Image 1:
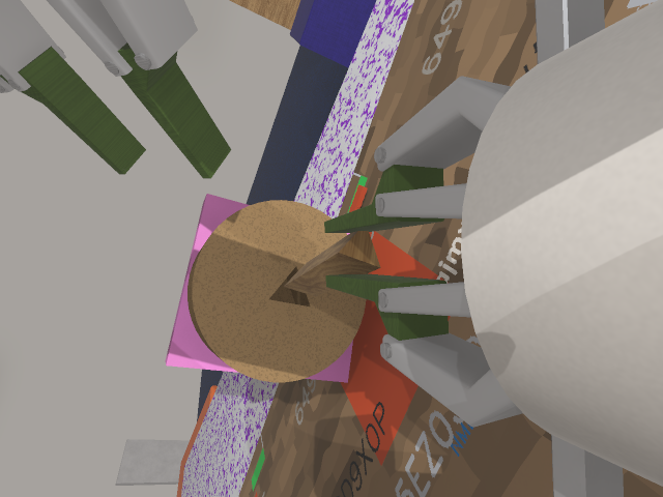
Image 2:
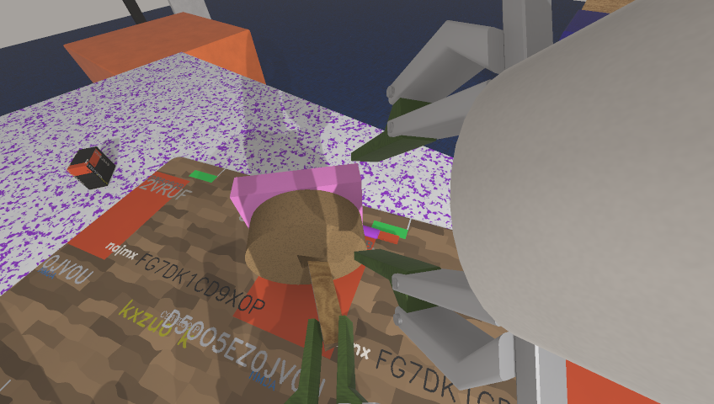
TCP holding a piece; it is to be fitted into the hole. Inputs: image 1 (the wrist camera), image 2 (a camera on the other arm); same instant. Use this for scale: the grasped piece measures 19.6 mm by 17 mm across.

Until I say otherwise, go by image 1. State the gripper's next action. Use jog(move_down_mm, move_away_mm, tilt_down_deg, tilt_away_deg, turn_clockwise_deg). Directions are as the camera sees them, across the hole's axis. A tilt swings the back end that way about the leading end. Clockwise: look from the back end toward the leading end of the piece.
jog(3.8, -5.3, 8, -3, -6)
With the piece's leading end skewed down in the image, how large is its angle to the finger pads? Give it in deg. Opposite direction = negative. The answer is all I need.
16
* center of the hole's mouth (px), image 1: [292, 290]
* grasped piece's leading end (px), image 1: [302, 281]
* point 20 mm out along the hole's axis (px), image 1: [305, 288]
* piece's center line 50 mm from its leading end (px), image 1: [345, 256]
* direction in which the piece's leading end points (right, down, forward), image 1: [-0.45, 0.29, 0.85]
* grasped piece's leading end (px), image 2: [315, 265]
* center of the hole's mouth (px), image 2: [308, 260]
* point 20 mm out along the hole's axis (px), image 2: [308, 283]
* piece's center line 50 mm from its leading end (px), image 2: [328, 325]
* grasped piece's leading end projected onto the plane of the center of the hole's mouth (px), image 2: [315, 262]
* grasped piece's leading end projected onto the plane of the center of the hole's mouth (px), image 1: [300, 282]
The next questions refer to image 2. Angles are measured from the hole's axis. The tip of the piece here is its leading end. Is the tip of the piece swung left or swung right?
It's swung left.
